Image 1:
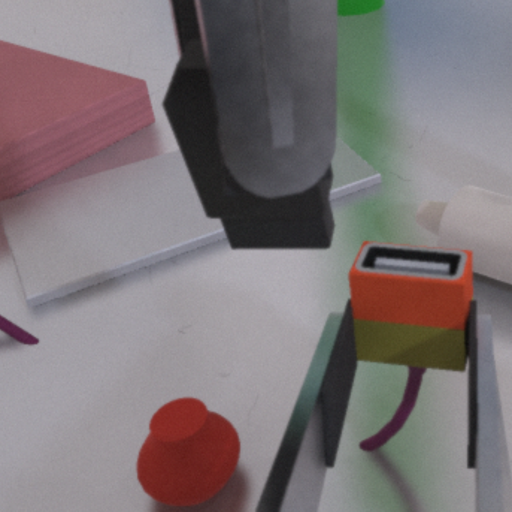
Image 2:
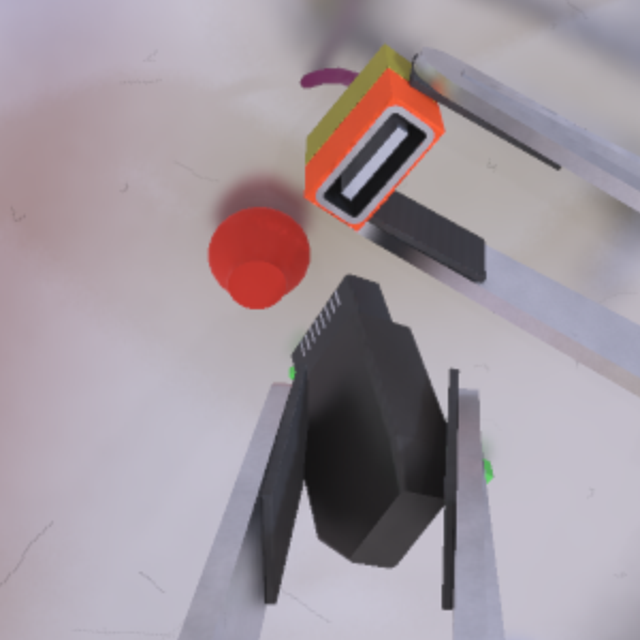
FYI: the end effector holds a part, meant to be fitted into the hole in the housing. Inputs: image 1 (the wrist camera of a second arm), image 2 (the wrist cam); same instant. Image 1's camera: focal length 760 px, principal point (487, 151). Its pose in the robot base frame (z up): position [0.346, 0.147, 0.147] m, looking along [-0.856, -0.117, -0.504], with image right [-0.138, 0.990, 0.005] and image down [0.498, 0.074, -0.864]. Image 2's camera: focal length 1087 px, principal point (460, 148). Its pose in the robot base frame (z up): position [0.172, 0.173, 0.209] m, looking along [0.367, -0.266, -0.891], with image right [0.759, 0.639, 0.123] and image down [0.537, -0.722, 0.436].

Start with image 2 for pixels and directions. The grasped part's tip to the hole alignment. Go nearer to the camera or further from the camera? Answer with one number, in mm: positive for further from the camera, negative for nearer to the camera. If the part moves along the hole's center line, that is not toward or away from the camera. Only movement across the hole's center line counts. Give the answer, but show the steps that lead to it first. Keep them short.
Image 2: tip at (334, 319), hole at (374, 166)
Image 1: tip at (283, 236), hole at (411, 260)
Let g be the gap along the axis, d the offset away from image 2's camera, and s the offset to the right in image 2
s ≈ -7.8 mm
In image 2 it looks 24.2 mm out along the axis: 0.45 g + 0.89 d + 0.04 s = 24.2
In image 1 it looks 6.1 mm out along the axis: 0.79 g - 0.26 d - 0.55 s = 6.1
Solving: g = 9.7 mm, d = 22.6 mm
Answer: -22.6
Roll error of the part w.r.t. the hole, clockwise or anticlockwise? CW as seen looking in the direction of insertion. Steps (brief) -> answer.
Across its tip, its midline runs from (317, 314) to (351, 324)
Matched to the hole, that would run from (318, 312) to (349, 326)
So it's rolled about 8° anticlockwise
Answer: anticlockwise
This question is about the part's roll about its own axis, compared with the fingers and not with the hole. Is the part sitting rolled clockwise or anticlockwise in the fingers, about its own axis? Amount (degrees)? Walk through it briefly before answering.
Across its tip, its midline runs from (317, 314) to (351, 324)
Square in the fingers, that would run from (314, 323) to (354, 316)
So it's rolled about 33° clockwise
Answer: clockwise, 33°
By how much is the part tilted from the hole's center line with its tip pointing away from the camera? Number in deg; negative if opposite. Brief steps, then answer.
If it were straight, the part would be seen about 34° from end-on
It's seen about 43° from end-on
Its back end leans 43 - 34 = 9° further from the camera, so its tip points nearer to the camera
Answer: -9
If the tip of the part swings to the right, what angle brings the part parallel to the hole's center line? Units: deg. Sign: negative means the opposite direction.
10
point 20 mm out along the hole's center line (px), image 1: (407, 176)
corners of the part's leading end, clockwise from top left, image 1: (238, 224), (335, 223), (330, 249), (230, 250)
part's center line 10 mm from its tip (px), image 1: (272, 200)
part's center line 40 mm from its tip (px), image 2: (394, 517)
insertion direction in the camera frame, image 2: [-0.11, -0.43, 0.89]
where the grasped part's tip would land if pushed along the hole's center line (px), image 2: (333, 286)
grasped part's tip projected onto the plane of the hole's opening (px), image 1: (290, 277)
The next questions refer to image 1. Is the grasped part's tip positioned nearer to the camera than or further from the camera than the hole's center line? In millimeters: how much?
nearer, 0.4 mm
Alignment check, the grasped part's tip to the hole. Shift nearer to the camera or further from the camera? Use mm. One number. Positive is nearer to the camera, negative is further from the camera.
-0.4
